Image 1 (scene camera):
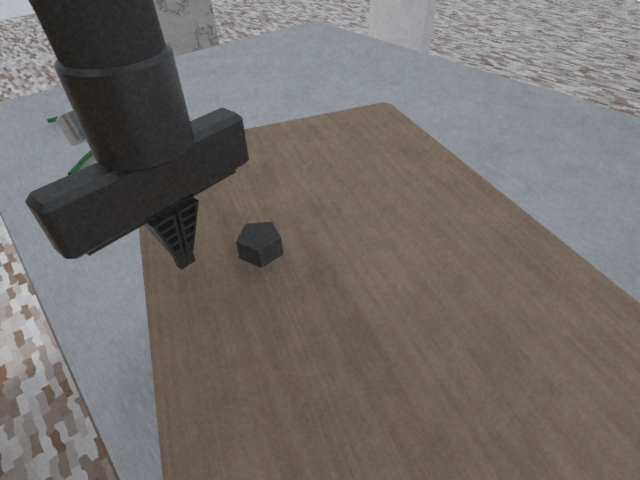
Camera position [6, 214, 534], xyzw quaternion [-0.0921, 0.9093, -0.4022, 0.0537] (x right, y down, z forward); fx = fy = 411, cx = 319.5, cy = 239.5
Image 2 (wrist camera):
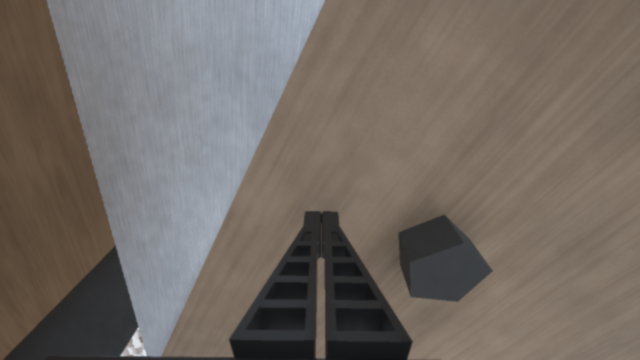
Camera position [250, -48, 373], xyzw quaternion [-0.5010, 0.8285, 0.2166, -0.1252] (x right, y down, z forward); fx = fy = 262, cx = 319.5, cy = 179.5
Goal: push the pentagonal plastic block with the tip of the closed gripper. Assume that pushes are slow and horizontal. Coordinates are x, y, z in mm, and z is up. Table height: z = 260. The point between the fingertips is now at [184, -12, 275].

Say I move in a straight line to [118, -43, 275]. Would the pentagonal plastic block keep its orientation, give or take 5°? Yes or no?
No

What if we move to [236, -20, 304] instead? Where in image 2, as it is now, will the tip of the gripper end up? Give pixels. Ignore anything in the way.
[260, 139]

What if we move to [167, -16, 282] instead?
[344, 250]

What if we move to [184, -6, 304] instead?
[306, 271]
